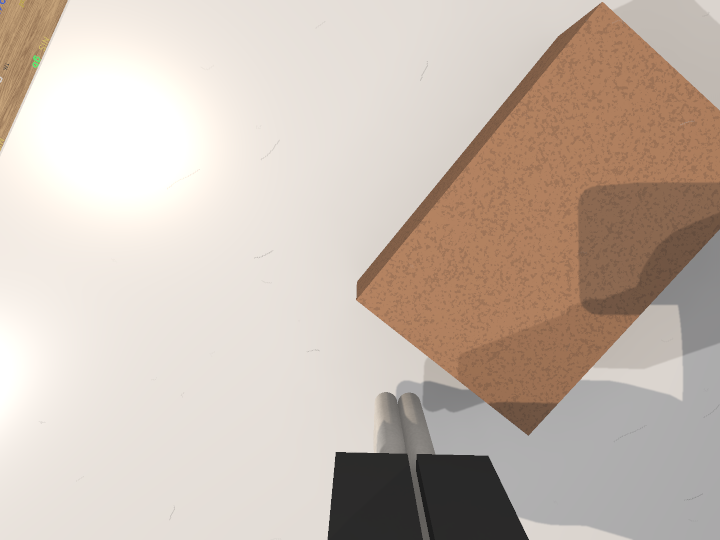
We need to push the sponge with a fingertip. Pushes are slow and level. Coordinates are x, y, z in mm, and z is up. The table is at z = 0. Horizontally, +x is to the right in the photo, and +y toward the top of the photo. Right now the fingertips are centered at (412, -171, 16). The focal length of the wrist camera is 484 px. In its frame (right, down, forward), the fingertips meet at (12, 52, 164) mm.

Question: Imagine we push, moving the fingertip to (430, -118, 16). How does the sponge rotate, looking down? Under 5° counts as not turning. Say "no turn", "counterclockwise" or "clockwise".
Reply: clockwise

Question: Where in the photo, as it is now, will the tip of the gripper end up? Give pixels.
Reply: (454, 268)

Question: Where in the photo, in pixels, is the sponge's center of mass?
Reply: (543, 230)
